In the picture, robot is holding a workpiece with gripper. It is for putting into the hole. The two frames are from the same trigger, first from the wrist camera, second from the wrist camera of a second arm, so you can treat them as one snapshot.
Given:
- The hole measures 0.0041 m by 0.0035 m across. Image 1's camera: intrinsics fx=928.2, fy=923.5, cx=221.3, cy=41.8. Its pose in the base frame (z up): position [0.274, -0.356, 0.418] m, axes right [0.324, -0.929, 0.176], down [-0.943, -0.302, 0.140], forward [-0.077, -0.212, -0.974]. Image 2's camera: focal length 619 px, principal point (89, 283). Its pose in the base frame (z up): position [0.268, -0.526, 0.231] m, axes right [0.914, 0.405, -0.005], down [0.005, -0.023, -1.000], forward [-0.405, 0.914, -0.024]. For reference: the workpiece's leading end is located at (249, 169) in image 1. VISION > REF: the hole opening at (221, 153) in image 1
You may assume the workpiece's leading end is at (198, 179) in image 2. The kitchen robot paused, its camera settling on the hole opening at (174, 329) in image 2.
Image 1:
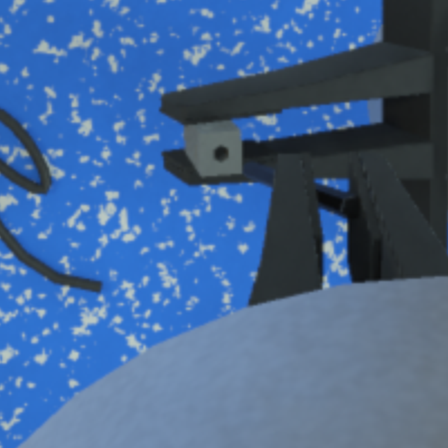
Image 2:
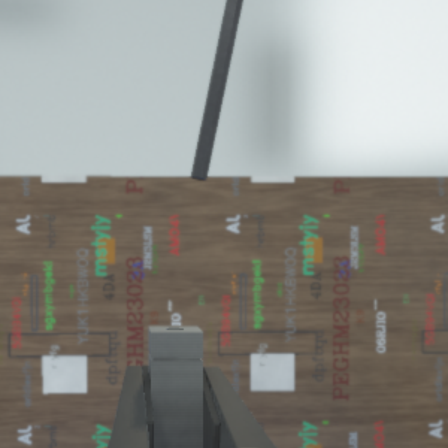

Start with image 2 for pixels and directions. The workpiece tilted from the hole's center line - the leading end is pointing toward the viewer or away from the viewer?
Toward

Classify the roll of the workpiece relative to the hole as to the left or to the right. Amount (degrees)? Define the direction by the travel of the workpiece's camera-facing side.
Hard to tell from this view: somewhere between 48° left and 11° left. I'd look again from closer, or from another side.

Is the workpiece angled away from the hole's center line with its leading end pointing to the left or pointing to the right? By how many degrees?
11° left

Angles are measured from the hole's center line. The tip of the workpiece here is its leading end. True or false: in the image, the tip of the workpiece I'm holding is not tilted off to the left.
False

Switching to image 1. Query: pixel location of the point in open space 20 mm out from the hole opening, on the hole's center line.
(240, 178)

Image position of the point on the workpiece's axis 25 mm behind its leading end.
(280, 181)

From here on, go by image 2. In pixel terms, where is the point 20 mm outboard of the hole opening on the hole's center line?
(175, 227)

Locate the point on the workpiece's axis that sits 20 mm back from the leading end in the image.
(219, 77)

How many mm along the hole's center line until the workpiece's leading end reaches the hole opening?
29.5 mm

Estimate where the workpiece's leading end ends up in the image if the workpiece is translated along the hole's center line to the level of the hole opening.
(197, 329)

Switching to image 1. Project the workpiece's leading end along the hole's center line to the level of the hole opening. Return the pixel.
(219, 134)

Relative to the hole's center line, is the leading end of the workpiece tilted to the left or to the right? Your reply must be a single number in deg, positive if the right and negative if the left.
+1

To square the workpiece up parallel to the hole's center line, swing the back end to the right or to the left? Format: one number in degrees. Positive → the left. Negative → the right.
-1
